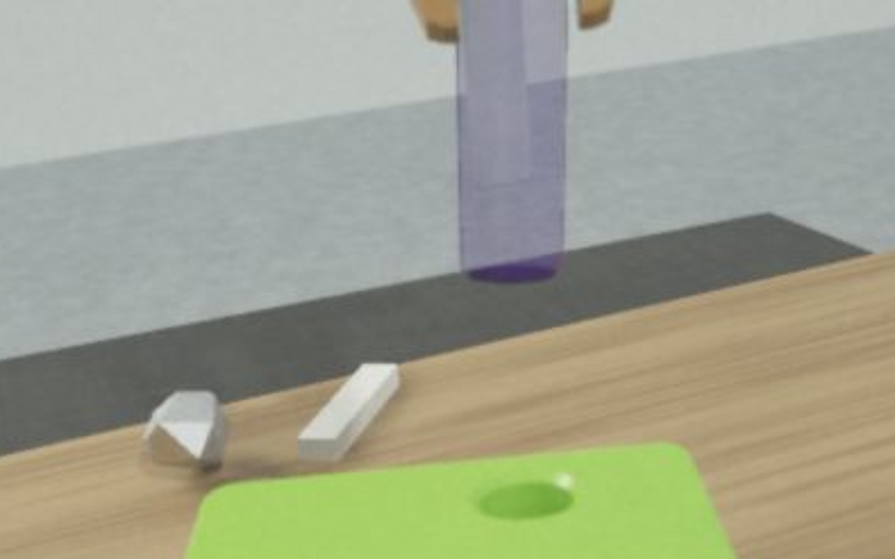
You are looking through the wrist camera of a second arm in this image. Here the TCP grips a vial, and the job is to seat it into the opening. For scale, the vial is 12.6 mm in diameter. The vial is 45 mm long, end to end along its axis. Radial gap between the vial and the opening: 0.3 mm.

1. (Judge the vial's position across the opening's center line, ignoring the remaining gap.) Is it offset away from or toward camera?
Toward
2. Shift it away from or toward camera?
Away
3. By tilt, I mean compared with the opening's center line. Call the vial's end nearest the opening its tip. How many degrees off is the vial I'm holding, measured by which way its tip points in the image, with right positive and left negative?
-4°
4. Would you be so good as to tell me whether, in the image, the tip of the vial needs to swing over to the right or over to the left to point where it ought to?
It needs to swing 4° over to the right.
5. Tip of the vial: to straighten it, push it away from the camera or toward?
Away
